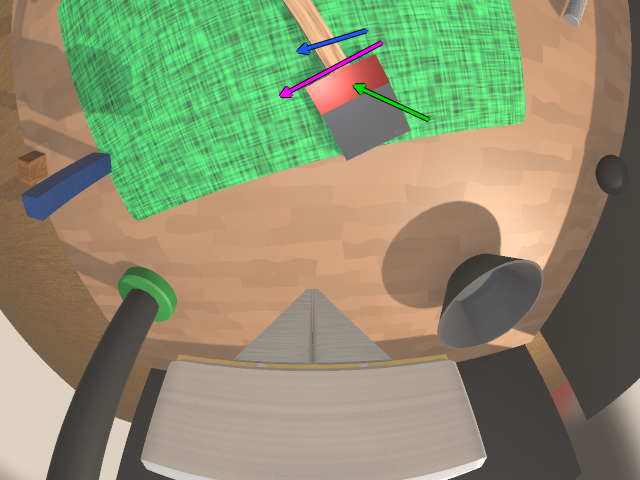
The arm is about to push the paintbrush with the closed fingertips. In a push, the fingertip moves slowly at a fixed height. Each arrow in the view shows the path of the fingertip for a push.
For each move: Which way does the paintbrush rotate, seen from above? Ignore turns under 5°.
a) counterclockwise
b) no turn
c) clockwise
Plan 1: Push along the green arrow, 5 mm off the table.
c
